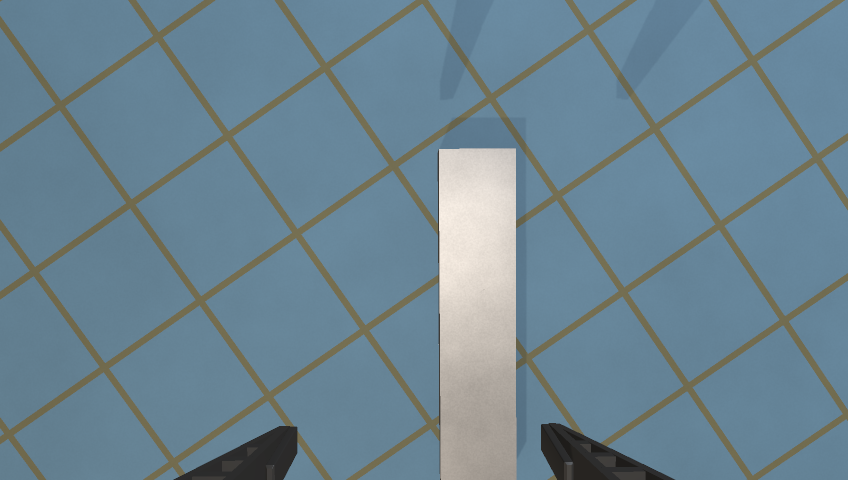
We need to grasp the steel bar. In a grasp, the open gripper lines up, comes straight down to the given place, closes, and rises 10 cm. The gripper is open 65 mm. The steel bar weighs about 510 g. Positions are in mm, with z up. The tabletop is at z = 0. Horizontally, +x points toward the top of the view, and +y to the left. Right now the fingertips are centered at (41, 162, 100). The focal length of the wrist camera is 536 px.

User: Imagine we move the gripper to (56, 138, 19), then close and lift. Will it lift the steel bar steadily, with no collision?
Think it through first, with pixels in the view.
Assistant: Open fingertips: (399, 325) and (554, 324)
Their height above the table: 19 mm
Way in: clear.
Between the pads: nothing. They close 6 mm short of it.
Answer: No.

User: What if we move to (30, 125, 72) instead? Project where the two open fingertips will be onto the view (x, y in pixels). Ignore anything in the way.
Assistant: (434, 437) and (636, 435)

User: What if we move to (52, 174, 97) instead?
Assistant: (255, 394) and (493, 391)
